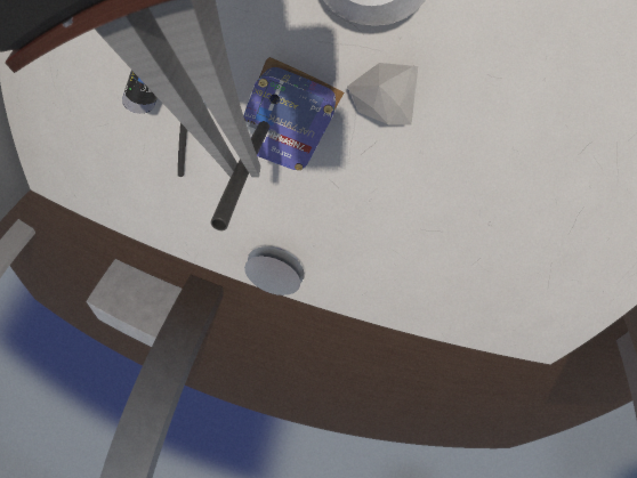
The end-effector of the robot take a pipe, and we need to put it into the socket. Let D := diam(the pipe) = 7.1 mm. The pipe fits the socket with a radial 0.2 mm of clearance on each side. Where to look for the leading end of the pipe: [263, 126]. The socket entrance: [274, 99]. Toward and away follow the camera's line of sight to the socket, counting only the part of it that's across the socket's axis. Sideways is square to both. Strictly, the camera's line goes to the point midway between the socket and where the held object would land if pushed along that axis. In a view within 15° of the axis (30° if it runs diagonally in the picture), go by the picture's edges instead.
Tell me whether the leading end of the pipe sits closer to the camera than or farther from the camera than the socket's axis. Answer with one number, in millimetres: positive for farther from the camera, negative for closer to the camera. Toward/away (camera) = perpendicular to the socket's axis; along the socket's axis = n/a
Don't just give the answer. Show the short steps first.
Tip at [263, 126], socket at [274, 99]
Gap along the axis ≈ 36.0 mm
Pushed straight in, it lands at [277, 103]
Its miss has a component of 2.2 px farther from the camera
Scale that way ≈ 1.34 px/mm
Offset = 2.2 / 1.34 = 1.6 mm
Answer: 1.6
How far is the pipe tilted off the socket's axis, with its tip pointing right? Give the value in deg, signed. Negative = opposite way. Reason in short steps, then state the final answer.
Tip at [263, 126]
50 mm back along its center line: [239, 177]
If it were straight, that would be at [238, 176]
The difference has a component of 1.2 px right
At about 2.15 px/mm, that's 1.2 / 2.15 = 0.6 mm
Its rear end leans asin(0.6 / 50) = 1° that way, so its tip points left
Answer: -1
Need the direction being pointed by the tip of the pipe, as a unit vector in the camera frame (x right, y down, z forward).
[-0.01, -0.75, 0.66]
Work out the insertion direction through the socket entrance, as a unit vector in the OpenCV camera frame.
[0.00, -0.75, 0.67]
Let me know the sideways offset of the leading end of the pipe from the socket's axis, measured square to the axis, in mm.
3.2
